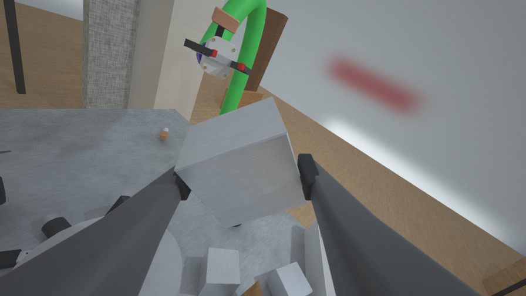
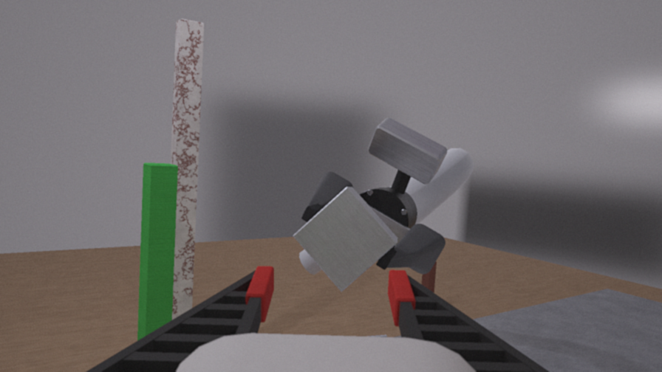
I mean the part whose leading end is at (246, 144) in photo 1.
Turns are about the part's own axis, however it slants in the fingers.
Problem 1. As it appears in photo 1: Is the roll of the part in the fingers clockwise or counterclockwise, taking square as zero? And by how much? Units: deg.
18 degrees counterclockwise

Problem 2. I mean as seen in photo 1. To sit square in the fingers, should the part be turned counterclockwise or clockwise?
Clockwise
